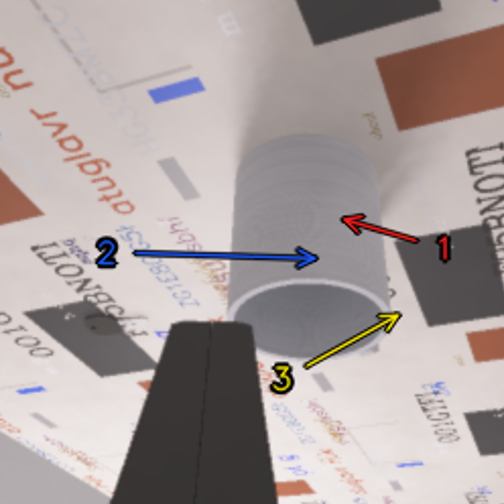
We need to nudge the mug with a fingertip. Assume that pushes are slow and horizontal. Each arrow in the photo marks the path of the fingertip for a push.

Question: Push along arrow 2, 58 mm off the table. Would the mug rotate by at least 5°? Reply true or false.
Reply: true
